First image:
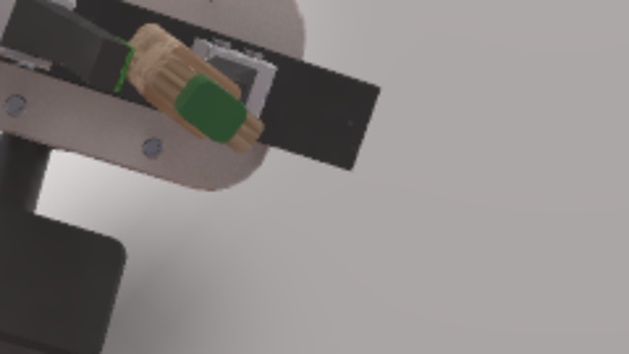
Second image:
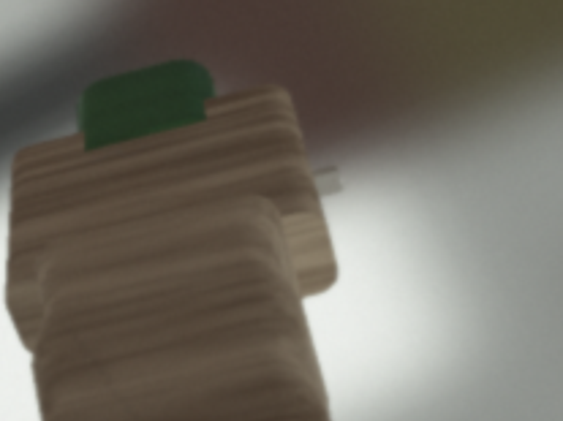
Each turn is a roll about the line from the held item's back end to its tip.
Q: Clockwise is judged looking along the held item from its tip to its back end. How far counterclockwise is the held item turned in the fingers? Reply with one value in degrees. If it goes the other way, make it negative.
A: -17.6
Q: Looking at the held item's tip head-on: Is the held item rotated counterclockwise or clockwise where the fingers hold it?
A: clockwise
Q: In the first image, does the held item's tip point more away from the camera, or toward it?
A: toward
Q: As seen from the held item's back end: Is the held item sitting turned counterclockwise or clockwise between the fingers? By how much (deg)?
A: 17.6 degrees counterclockwise
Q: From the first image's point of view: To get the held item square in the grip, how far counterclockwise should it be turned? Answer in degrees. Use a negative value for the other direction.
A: 17.6
